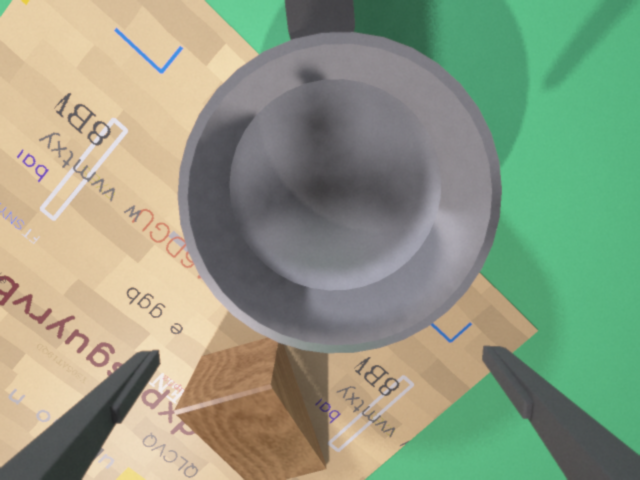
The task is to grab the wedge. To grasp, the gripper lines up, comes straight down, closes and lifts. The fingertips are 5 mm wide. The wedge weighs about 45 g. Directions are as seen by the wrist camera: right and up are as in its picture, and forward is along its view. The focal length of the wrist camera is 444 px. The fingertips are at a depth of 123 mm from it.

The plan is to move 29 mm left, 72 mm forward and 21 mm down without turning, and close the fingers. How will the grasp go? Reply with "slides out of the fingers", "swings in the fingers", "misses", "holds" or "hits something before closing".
slides out of the fingers

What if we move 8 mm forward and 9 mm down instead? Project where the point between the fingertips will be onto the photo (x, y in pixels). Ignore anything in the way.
(321, 379)

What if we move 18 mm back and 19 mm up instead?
(321, 291)

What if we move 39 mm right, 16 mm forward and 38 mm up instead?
(445, 219)

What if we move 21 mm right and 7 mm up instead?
(397, 328)

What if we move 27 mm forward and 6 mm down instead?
(321, 350)

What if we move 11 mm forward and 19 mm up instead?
(321, 283)

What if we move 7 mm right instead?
(346, 354)

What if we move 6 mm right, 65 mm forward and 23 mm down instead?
(335, 369)
